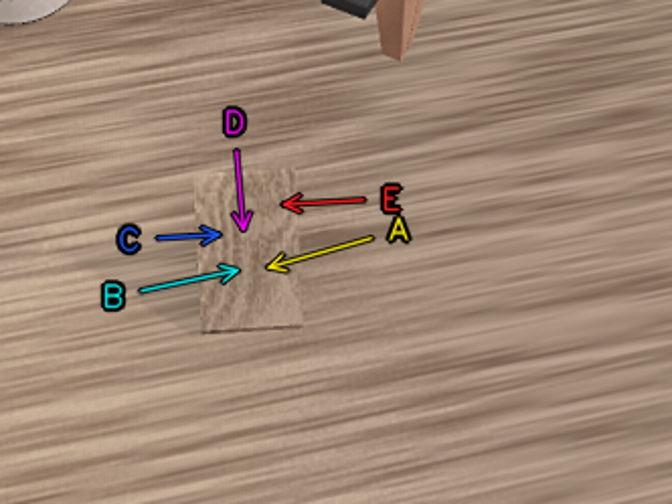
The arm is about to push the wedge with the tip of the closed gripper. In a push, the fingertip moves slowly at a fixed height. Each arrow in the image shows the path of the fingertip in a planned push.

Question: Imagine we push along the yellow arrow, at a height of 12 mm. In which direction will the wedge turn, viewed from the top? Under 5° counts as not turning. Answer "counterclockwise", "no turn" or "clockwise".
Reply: clockwise

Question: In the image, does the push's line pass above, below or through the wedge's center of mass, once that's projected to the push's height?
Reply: Below it

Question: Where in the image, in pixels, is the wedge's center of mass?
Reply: (246, 245)

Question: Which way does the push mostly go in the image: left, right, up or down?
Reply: left

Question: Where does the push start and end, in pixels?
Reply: From (371, 238) to (269, 267)
